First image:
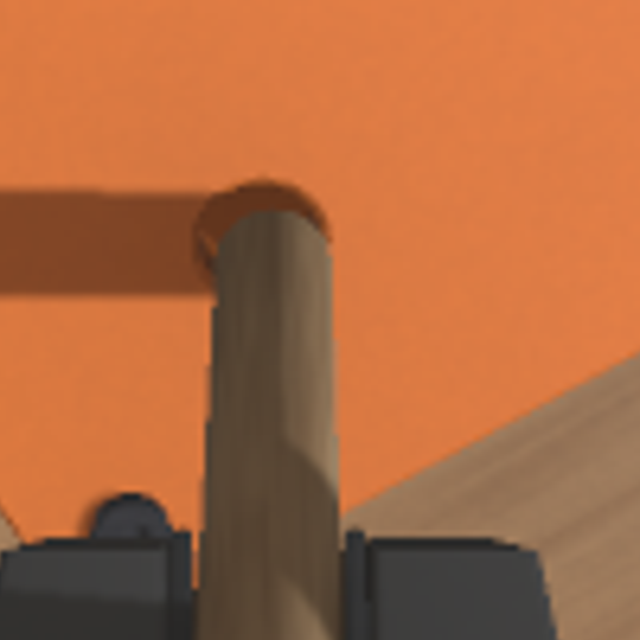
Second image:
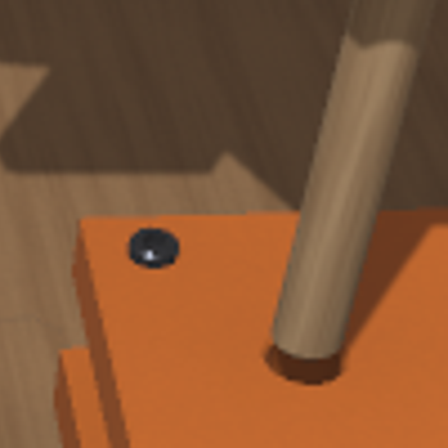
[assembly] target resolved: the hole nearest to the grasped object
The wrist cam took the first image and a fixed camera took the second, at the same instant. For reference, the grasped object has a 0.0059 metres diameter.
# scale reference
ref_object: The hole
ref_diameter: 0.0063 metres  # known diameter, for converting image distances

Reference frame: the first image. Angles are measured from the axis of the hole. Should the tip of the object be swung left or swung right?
It should be swung left.

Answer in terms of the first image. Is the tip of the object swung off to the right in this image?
Yes.

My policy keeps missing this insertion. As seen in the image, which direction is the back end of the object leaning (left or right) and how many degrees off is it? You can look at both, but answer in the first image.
Left, 4 degrees
